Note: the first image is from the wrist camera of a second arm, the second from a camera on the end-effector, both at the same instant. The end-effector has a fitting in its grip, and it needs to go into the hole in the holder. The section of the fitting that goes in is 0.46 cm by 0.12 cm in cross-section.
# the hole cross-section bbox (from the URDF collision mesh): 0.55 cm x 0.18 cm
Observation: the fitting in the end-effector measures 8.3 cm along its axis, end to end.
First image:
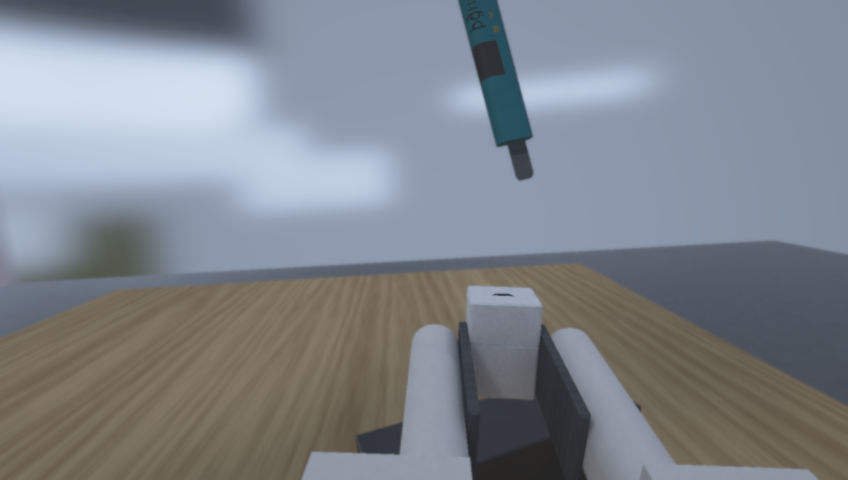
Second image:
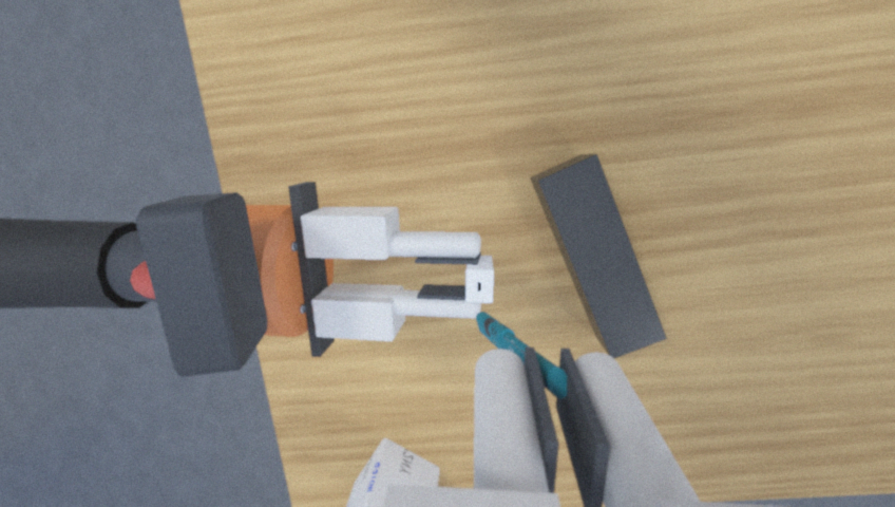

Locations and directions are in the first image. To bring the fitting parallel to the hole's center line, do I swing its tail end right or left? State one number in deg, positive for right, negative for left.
18

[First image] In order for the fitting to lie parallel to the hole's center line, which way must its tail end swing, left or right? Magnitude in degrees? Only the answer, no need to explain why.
18° right

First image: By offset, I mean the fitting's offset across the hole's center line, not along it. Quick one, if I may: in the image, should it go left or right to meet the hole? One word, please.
left

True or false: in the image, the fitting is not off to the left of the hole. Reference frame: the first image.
True

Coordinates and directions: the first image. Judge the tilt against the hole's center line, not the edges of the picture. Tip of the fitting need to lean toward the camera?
No

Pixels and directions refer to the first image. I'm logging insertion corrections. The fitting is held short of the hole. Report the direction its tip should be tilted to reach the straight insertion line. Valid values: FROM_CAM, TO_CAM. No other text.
FROM_CAM

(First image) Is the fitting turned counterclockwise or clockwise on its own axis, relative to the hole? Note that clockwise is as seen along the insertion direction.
counterclockwise
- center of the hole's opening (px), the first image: [502, 294]
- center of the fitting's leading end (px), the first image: [524, 179]
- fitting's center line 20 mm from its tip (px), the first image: [502, 94]
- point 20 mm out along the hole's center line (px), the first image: [507, 212]
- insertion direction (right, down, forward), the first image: [-0.02, 0.98, 0.20]
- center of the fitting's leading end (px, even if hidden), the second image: [479, 318]
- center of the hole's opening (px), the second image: [479, 286]
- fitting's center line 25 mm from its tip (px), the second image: [493, 330]
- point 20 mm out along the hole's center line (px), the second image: [479, 304]
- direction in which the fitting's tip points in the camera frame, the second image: [-0.12, -0.01, 0.99]
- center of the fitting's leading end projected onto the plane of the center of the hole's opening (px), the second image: [478, 293]
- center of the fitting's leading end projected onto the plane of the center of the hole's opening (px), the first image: [516, 295]
